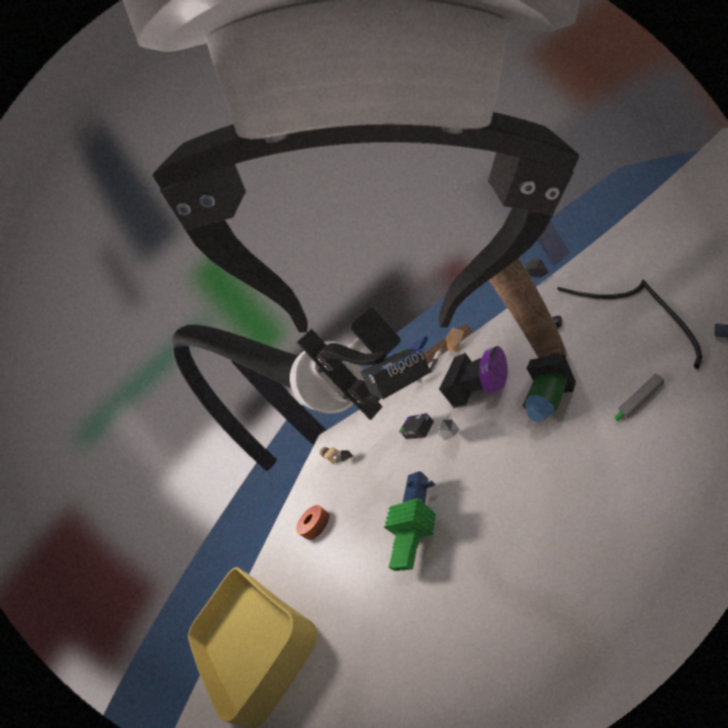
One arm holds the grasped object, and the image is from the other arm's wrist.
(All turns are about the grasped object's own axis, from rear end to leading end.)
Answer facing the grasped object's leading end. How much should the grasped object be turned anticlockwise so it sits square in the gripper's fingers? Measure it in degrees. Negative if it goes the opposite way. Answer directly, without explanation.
17
